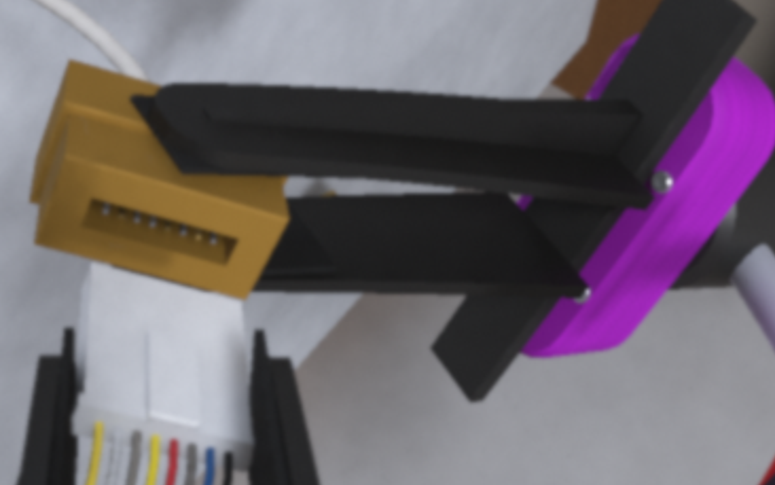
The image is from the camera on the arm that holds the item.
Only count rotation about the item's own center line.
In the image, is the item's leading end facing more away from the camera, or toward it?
away
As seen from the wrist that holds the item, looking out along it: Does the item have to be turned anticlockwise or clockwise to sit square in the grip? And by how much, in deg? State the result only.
anticlockwise, 18 deg
